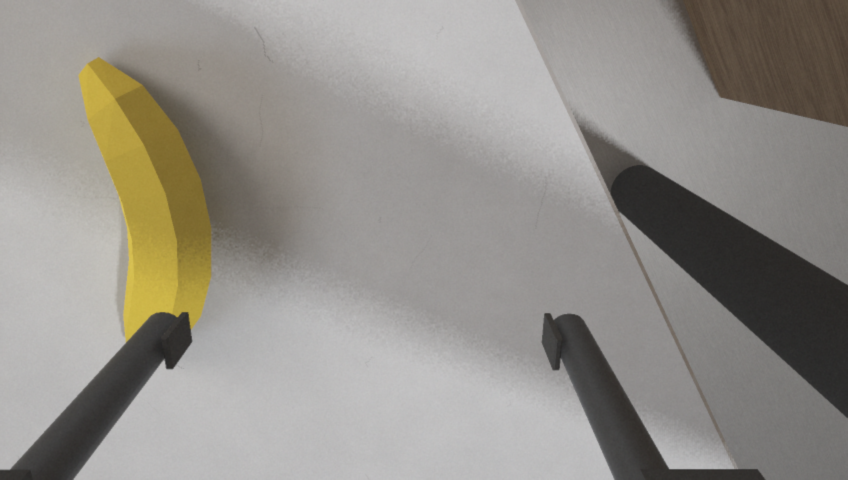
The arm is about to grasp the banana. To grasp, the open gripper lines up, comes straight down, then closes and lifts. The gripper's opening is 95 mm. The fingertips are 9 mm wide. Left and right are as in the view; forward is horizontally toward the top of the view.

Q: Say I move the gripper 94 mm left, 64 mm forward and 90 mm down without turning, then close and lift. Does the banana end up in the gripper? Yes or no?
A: No
